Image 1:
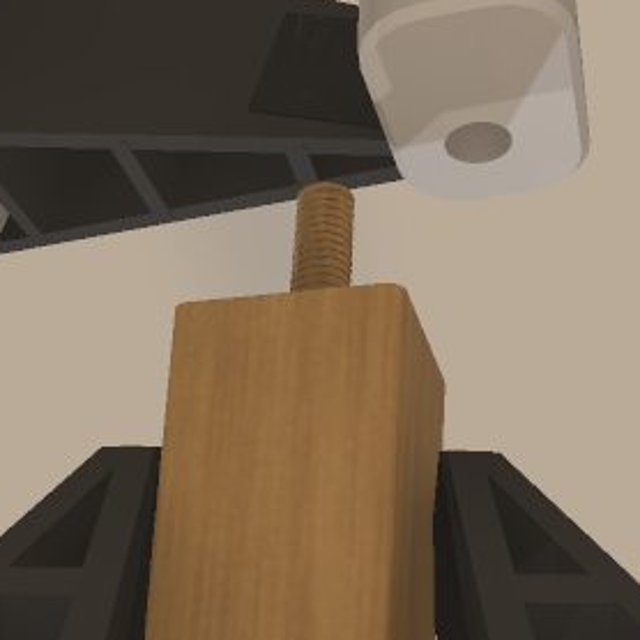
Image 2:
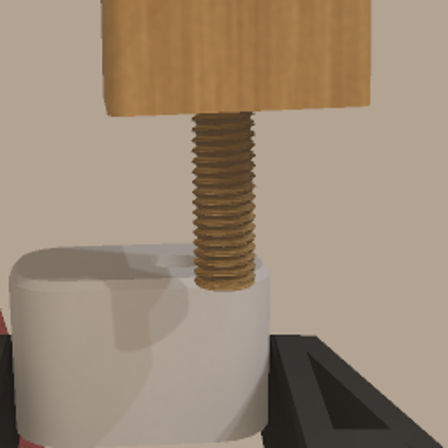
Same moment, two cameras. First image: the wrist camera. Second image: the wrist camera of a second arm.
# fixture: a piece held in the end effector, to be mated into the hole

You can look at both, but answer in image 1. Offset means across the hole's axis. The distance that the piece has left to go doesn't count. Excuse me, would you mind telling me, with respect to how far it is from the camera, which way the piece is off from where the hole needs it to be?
Too far from the camera

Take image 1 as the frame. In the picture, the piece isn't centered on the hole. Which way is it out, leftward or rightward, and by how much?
Leftward, 15.0 mm

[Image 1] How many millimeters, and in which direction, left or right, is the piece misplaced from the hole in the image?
15.0 mm, left

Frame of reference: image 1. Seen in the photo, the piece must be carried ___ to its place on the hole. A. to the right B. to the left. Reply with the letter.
A

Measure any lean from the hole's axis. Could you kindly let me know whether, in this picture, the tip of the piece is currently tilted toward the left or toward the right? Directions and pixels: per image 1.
The tip is tilted toward the right.

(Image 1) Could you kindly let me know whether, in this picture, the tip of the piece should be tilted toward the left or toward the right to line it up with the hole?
The tip should be tilted toward the left.

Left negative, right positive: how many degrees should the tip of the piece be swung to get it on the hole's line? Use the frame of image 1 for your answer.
-2°
